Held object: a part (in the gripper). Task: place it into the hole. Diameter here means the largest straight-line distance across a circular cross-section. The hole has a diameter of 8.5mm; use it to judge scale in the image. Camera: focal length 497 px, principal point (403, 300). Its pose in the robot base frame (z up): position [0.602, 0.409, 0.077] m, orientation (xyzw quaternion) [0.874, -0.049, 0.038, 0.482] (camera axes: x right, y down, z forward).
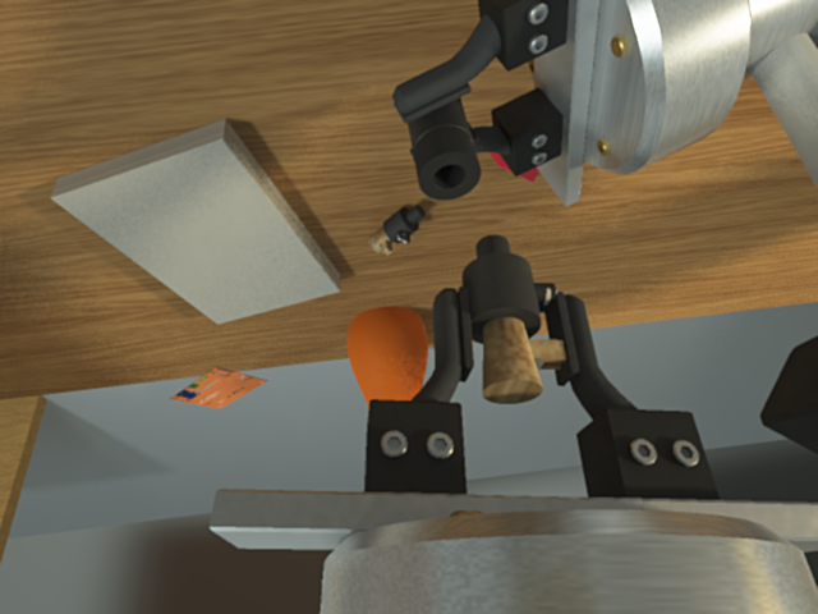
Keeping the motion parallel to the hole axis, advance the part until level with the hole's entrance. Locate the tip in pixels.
(476, 187)

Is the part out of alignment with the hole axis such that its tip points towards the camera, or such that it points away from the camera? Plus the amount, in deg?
away, 3.3 deg

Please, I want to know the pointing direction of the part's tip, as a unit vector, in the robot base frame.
[0.11, -0.04, -0.99]

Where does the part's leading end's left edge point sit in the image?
(476, 248)

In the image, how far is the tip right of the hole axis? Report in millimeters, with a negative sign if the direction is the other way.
6.2

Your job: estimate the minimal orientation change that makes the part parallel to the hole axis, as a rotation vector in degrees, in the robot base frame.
[2, 6, 0]

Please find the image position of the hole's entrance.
(449, 177)

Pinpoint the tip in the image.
(492, 245)

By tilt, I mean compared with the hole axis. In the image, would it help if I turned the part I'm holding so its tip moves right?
No

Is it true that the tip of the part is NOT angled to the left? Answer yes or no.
yes

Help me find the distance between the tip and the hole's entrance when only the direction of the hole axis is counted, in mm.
20.3 mm

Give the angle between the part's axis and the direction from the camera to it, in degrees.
49.7 deg

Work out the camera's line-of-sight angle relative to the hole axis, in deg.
44.4 deg

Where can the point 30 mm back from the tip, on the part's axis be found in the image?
(506, 351)

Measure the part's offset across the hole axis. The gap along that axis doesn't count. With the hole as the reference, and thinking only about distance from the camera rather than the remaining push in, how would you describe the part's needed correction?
Closer to the camera

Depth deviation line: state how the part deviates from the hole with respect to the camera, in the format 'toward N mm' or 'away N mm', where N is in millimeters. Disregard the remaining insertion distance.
away 6.2 mm
